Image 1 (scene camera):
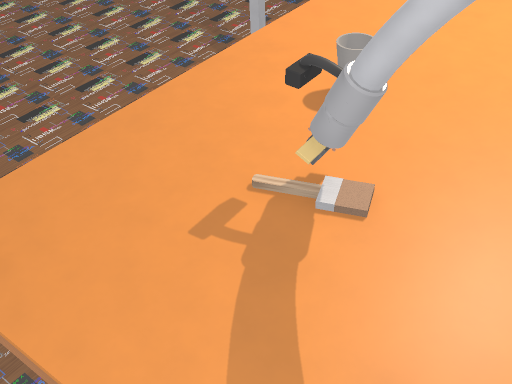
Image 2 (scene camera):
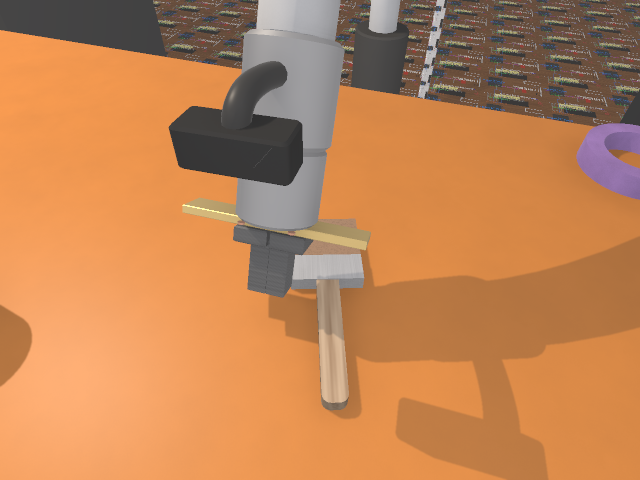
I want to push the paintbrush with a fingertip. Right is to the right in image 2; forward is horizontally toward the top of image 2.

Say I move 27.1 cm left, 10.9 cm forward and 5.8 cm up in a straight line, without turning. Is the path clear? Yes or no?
Yes
